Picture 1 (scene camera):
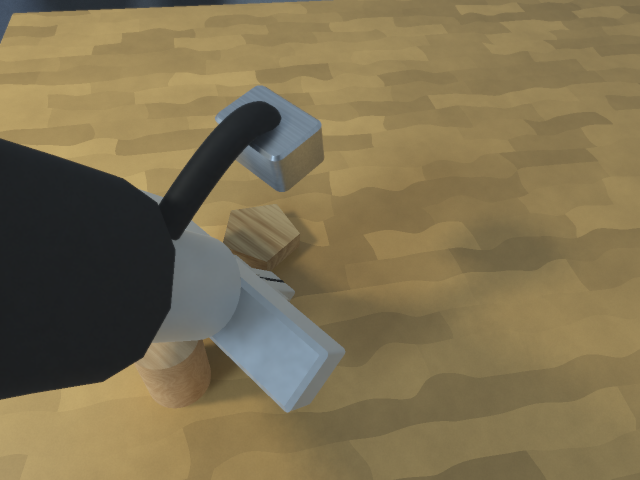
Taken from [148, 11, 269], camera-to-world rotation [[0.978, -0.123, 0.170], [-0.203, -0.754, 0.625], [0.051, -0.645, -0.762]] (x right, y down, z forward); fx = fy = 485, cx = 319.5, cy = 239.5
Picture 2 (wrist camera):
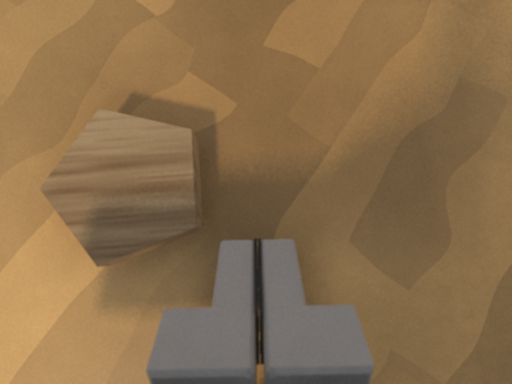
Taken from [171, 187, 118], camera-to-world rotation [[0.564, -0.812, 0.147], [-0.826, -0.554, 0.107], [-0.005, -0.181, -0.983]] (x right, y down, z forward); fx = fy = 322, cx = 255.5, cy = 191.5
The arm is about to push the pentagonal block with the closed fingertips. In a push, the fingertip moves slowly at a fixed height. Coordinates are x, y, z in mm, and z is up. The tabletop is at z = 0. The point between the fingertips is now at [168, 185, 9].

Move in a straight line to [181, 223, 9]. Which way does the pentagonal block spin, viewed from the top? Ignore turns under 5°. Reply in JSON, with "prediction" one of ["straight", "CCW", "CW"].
{"prediction": "CCW"}
